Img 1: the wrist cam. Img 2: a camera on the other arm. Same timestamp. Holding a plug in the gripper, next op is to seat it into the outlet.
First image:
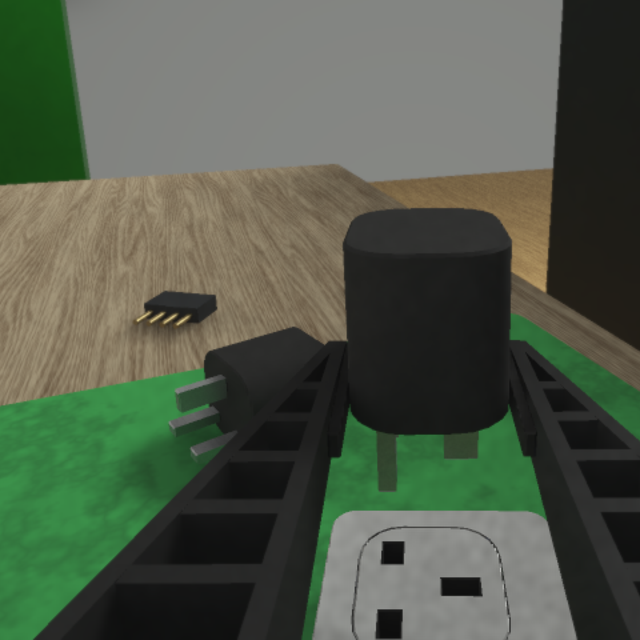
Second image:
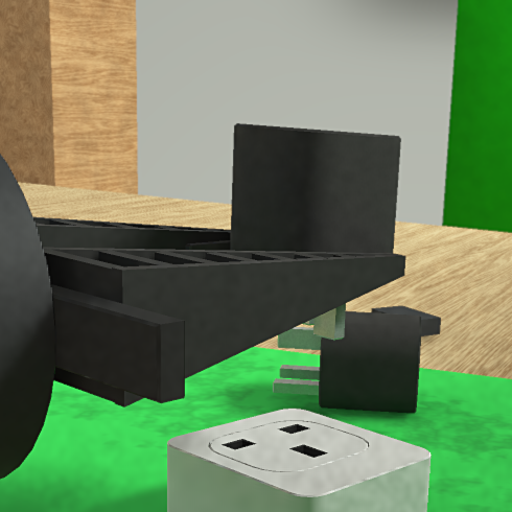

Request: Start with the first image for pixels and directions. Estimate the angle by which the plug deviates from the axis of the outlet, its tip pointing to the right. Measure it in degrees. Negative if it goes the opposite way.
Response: +1

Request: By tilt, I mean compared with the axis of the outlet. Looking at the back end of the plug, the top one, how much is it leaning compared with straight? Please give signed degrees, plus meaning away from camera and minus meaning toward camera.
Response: +2°

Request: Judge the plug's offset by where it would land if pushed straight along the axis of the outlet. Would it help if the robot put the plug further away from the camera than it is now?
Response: No

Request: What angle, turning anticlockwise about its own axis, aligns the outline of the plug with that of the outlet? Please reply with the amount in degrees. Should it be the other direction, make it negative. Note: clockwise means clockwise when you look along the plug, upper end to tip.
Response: -1

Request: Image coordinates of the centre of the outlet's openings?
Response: (430, 586)

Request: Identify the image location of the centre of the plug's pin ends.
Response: (429, 456)

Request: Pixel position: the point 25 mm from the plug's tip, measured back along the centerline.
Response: (427, 359)

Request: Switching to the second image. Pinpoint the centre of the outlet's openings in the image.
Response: (290, 444)

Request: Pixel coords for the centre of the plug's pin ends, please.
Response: (309, 332)

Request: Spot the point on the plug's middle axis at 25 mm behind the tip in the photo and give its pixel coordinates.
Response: (313, 244)

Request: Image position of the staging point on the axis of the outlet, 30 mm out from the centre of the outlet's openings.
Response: (293, 343)

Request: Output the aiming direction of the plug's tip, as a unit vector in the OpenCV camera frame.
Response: [-0.07, 0.97, 0.24]

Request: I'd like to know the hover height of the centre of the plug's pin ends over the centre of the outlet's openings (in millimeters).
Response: 32.0

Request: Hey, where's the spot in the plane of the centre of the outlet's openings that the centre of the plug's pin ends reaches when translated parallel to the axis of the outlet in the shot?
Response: (305, 439)

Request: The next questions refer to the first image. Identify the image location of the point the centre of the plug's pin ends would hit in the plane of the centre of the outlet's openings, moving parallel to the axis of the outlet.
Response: (428, 566)
